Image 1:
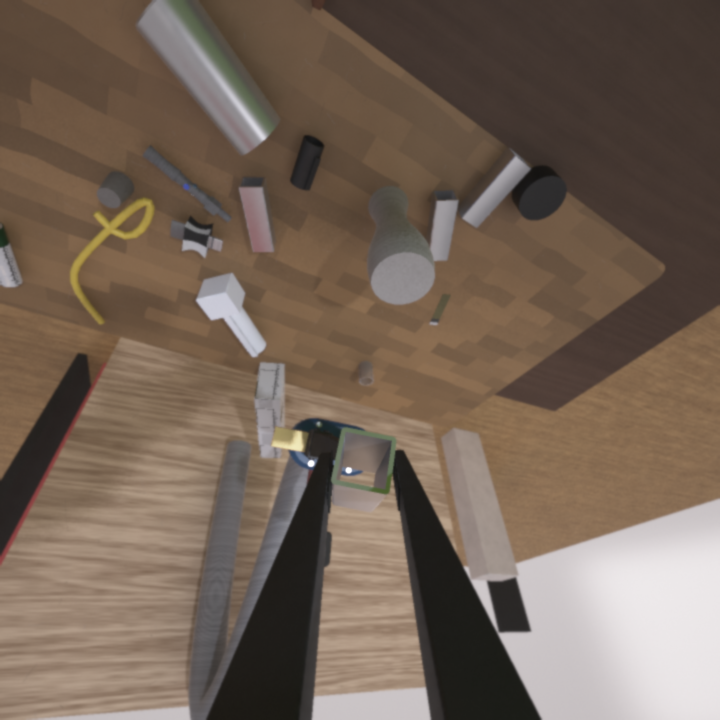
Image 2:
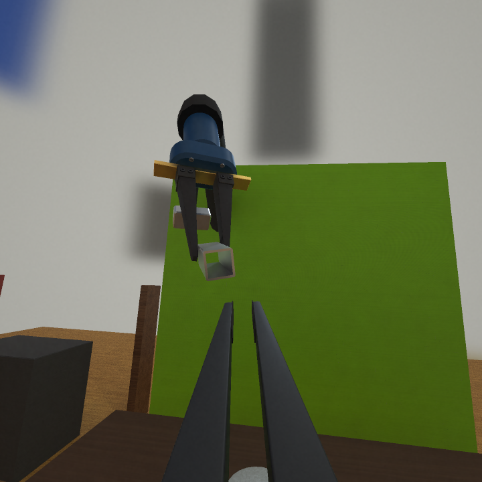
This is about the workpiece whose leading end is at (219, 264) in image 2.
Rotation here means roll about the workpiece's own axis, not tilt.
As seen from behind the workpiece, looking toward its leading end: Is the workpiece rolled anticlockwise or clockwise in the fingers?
clockwise
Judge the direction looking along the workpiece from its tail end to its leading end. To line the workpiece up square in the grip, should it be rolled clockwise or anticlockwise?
anticlockwise
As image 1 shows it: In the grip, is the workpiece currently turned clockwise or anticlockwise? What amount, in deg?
clockwise, 12 degrees
